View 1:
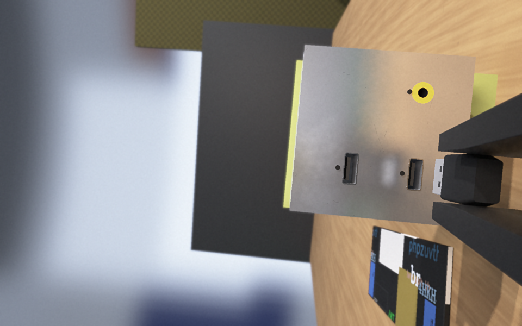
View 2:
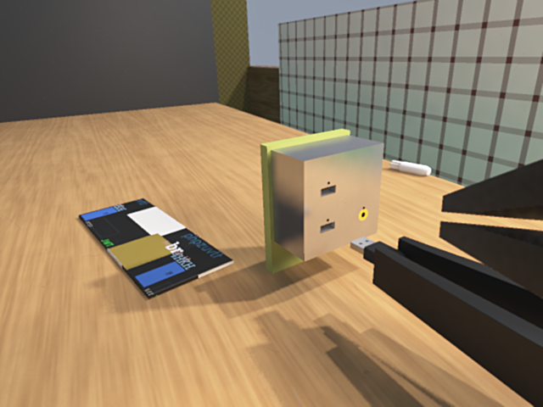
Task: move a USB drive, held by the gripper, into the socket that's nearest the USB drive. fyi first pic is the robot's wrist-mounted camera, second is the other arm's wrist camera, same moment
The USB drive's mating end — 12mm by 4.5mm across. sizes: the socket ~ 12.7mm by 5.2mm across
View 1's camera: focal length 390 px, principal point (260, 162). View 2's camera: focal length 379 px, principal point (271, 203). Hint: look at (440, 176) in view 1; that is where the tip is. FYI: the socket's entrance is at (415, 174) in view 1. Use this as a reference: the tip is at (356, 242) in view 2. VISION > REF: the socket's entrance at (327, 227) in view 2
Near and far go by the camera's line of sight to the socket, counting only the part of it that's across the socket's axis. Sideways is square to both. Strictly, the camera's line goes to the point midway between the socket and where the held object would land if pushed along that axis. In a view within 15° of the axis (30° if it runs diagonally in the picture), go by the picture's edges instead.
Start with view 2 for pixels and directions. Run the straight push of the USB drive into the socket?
Yes. It's lined up and straight, so slide it straight in.
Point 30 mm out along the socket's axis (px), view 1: (443, 177)
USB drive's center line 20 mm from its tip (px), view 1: (466, 179)
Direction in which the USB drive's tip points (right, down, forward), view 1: [0.07, 0.00, 1.00]
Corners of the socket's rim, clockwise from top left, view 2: (320, 226), (334, 221), (334, 228), (320, 233)
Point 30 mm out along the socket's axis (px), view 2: (359, 243)
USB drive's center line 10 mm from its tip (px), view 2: (368, 248)
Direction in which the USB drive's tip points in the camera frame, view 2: [-0.55, -0.30, 0.78]
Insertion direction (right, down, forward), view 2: [-0.55, -0.30, 0.78]
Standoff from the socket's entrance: 28 mm
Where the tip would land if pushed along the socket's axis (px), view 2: (327, 226)
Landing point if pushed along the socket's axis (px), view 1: (414, 174)
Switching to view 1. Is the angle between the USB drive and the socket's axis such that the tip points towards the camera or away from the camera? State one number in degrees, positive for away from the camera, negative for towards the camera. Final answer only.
0
